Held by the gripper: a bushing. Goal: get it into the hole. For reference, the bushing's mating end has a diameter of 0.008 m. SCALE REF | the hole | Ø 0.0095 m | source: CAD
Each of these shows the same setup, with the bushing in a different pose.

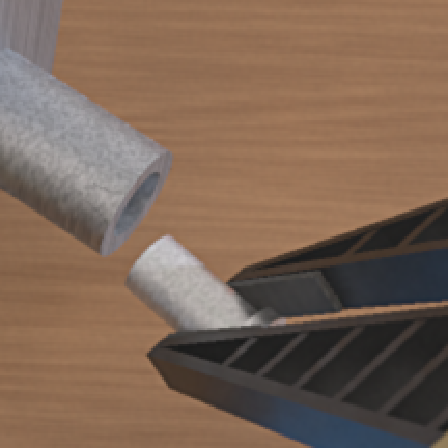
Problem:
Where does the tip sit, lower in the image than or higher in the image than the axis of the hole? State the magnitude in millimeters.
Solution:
5.0 mm lower

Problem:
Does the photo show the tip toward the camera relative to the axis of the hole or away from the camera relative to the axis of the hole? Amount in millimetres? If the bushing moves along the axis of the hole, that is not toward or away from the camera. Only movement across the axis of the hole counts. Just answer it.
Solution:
10.1 mm toward

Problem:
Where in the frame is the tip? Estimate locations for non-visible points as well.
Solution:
(148, 262)

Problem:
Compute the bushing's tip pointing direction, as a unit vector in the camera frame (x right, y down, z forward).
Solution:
[-0.69, -0.65, 0.32]

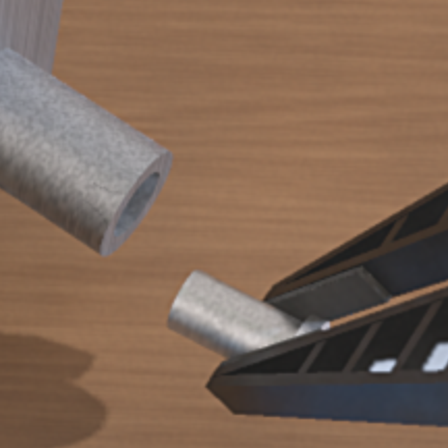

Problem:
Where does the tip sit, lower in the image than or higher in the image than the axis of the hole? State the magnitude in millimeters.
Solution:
6.4 mm lower

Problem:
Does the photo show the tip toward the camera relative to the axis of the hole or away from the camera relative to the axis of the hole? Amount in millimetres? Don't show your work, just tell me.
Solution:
3.3 mm toward

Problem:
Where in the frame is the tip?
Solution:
(183, 298)

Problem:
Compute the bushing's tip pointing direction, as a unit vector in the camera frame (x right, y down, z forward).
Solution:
[-0.83, -0.46, 0.30]

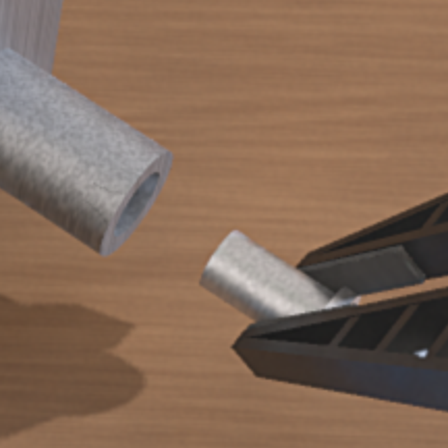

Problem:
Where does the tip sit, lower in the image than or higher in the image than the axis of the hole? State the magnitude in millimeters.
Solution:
0.0 mm

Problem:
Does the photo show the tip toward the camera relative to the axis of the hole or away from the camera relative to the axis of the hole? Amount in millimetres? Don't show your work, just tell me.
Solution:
0.0 mm

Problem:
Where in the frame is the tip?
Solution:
(218, 257)

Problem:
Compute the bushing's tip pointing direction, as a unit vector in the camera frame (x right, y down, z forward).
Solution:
[-0.79, -0.56, 0.27]

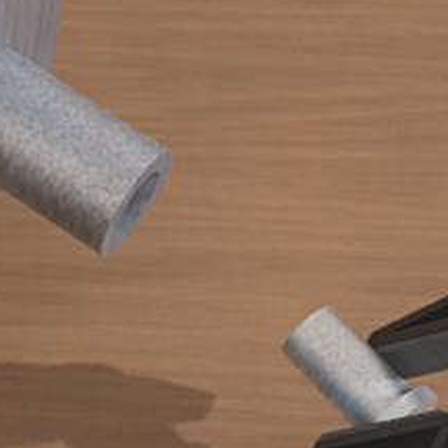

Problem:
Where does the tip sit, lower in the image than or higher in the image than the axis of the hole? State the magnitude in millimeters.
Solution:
1.5 mm lower

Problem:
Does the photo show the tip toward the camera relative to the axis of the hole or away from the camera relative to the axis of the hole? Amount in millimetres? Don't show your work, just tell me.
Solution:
0.8 mm away

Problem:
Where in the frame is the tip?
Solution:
(306, 330)

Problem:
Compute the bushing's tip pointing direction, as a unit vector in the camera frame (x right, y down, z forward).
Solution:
[-0.61, -0.71, 0.35]

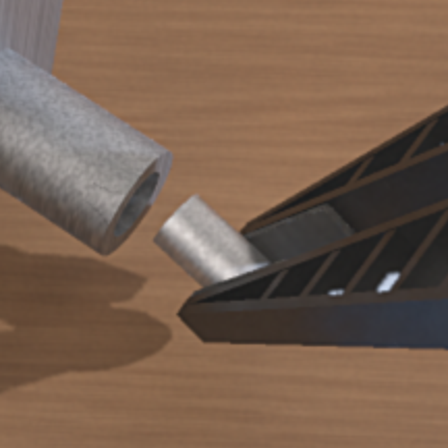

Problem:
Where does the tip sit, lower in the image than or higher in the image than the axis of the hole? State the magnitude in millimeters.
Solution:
1.2 mm higher

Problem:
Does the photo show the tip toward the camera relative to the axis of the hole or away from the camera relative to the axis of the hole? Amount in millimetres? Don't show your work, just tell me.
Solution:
4.9 mm away

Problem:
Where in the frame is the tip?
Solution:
(174, 217)

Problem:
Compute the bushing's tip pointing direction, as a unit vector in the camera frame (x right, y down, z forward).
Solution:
[-0.71, -0.69, 0.13]

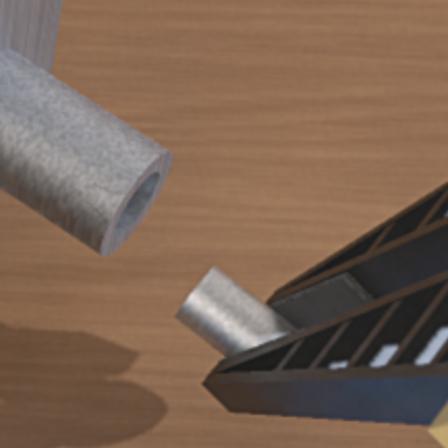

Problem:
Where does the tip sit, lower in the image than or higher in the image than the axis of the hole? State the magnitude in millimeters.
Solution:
4.9 mm lower

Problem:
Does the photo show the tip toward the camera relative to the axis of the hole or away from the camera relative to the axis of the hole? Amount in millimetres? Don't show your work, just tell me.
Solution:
1.0 mm toward

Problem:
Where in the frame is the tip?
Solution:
(195, 291)

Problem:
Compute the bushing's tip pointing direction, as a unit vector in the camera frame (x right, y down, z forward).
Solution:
[-0.77, -0.62, 0.13]

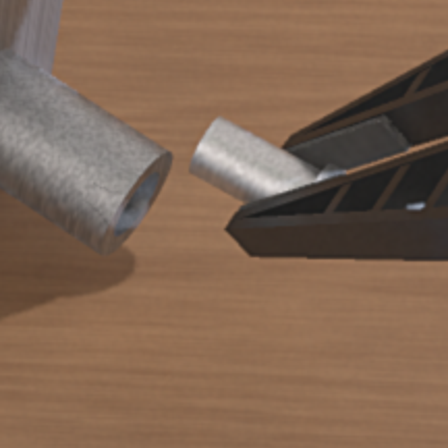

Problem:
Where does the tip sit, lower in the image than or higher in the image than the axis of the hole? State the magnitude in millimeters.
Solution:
10.7 mm higher

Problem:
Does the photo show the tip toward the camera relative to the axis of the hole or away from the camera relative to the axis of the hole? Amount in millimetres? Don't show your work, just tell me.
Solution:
6.5 mm away

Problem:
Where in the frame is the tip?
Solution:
(205, 144)

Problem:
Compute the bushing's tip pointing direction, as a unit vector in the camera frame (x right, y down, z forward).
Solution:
[-0.83, -0.50, 0.24]

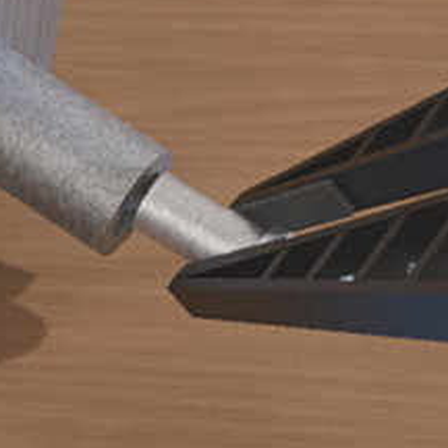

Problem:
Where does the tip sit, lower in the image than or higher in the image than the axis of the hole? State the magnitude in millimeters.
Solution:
1.4 mm higher

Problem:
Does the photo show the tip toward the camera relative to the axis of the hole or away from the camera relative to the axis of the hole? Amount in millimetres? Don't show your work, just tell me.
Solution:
2.3 mm toward

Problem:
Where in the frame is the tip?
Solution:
(151, 200)

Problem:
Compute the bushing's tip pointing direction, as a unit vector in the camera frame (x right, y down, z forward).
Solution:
[-0.81, -0.53, 0.26]
